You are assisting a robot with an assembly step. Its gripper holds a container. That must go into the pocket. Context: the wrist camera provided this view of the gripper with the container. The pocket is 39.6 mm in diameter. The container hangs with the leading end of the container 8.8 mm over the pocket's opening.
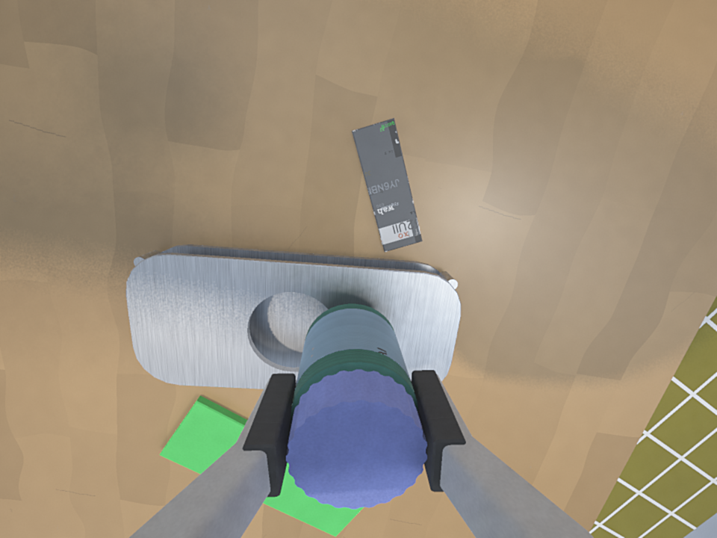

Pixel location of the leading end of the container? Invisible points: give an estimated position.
(350, 343)
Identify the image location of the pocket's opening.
(292, 333)
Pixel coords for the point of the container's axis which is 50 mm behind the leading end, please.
(356, 440)
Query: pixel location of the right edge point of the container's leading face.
(390, 347)
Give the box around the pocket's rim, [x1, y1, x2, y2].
[247, 292, 336, 371]
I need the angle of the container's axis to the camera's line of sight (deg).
31°
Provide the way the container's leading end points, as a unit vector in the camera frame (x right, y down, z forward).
[-0.05, -0.31, 0.95]
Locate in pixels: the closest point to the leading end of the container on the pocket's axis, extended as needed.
(288, 343)
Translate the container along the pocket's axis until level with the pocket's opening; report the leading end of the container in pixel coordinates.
(350, 333)
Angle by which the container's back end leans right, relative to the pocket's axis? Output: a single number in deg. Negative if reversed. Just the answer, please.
1
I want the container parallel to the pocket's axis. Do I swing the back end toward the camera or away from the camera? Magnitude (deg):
Toward, 1°
